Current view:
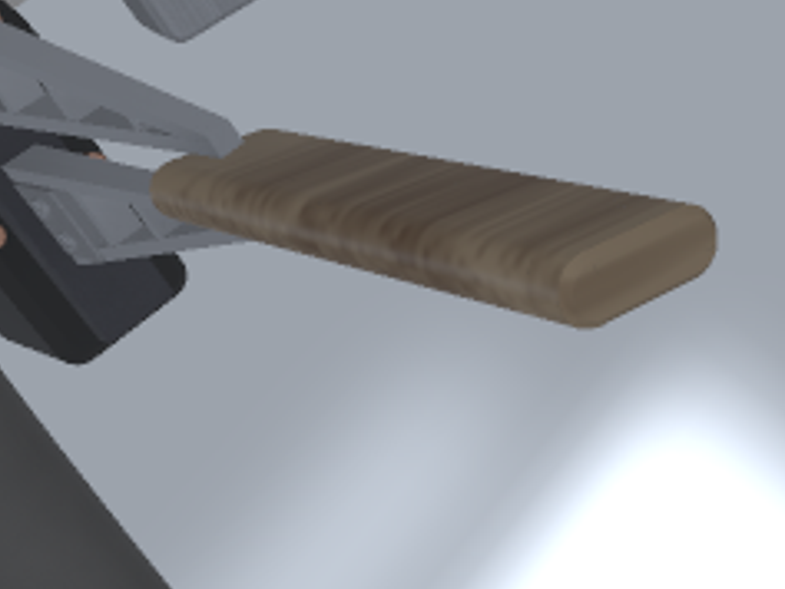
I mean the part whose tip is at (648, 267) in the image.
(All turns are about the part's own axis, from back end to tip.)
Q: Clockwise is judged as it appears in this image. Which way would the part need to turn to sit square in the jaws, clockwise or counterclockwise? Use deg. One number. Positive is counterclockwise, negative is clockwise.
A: 16

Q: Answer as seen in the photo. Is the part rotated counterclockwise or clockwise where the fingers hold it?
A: clockwise

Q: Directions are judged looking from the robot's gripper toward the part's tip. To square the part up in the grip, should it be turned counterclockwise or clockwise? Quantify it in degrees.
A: 16° clockwise
